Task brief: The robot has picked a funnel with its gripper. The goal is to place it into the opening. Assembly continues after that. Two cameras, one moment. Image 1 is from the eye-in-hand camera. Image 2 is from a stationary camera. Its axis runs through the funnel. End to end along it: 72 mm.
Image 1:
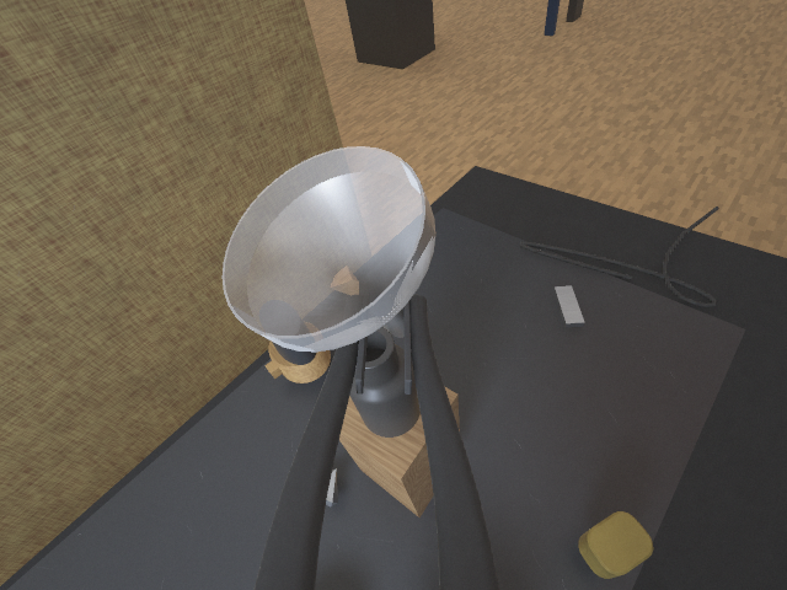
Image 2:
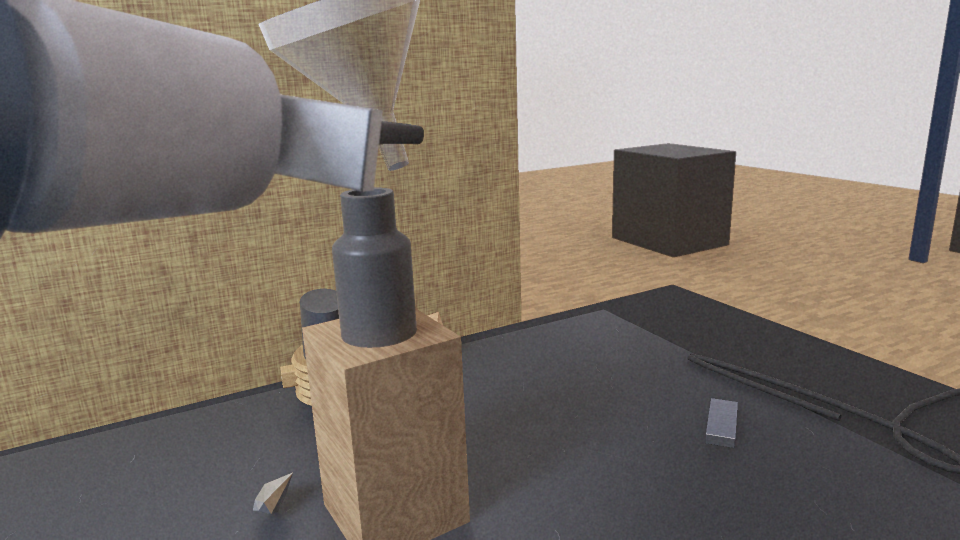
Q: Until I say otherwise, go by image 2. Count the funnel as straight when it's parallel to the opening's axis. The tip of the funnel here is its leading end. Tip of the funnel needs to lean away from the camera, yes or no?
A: No
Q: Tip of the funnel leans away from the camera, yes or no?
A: Yes
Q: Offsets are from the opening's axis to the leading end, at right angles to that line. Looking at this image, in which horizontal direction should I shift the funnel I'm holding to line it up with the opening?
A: To the left.
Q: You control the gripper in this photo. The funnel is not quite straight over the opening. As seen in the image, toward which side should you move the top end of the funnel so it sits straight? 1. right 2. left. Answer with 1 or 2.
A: 1
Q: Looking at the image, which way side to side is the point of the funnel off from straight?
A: Right
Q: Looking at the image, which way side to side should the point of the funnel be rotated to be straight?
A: Left
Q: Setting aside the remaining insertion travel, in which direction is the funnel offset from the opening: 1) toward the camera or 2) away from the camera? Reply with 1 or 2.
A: 1
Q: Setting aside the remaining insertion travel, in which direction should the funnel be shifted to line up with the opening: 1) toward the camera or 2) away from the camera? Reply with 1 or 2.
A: 2
